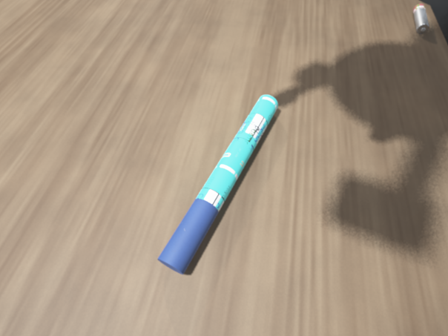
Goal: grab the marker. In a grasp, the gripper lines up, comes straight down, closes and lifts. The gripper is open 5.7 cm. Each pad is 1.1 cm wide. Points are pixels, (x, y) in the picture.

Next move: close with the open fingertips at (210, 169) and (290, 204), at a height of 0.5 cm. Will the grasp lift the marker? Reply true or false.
true
